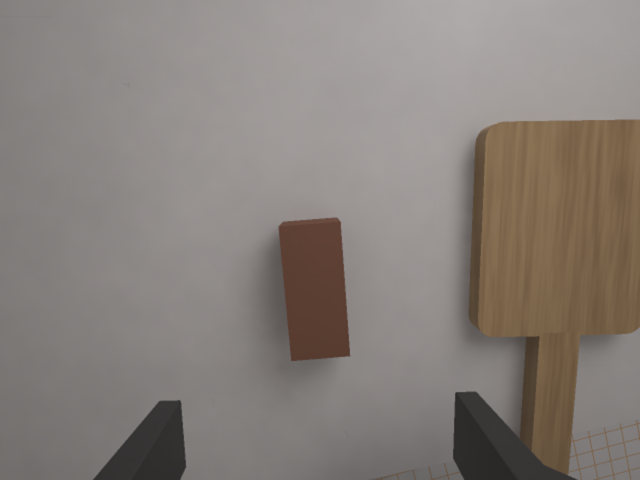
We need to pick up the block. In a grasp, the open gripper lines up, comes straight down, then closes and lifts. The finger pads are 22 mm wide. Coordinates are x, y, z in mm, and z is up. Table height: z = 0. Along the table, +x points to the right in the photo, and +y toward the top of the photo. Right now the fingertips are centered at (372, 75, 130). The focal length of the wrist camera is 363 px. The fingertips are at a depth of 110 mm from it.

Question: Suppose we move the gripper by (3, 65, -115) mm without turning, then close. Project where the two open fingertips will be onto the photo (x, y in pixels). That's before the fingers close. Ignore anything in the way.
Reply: (251, 203) and (390, 200)

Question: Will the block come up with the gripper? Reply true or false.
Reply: false
